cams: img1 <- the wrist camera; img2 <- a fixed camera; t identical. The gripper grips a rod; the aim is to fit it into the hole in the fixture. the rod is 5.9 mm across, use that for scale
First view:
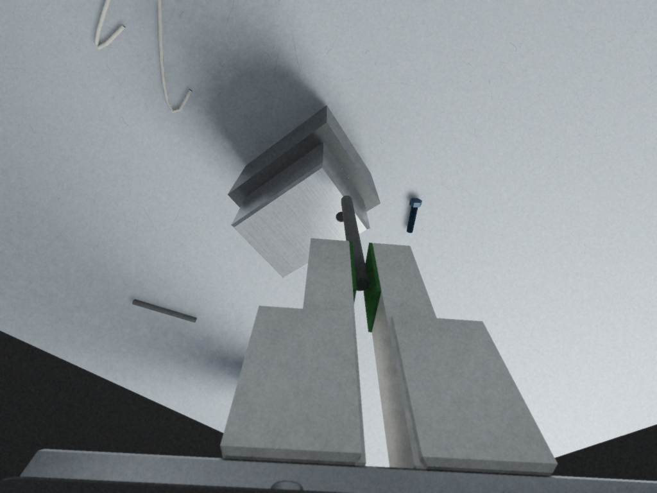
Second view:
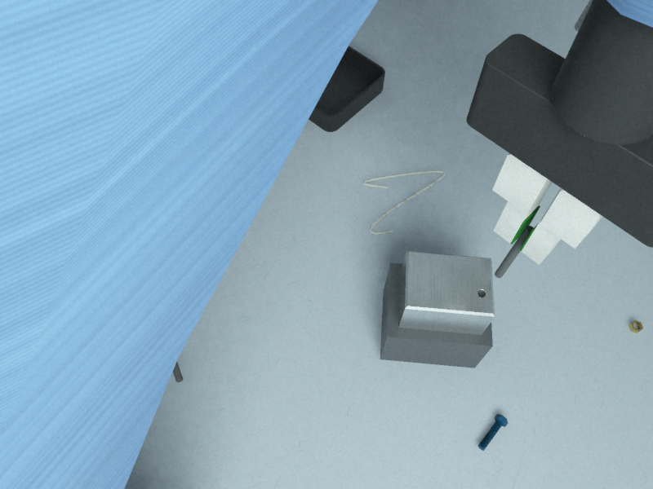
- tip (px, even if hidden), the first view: (346, 200)
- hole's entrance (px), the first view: (341, 216)
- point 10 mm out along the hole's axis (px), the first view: (342, 225)
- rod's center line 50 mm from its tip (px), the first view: (355, 256)
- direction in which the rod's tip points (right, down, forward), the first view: [-0.02, -0.55, 0.84]
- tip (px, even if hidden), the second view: (498, 274)
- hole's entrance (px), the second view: (481, 293)
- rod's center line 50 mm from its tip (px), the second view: (521, 242)
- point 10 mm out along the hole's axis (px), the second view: (485, 287)
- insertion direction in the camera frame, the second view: [-0.03, 0.49, 0.87]
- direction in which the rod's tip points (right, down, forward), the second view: [-0.04, 0.48, 0.88]
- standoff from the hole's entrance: 10.2 mm
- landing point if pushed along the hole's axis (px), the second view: (494, 280)
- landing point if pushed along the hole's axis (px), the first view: (345, 192)

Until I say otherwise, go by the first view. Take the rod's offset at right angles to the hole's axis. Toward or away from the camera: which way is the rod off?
Toward the camera

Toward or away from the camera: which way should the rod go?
Away from the camera

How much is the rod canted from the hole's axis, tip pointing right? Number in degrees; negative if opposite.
-1
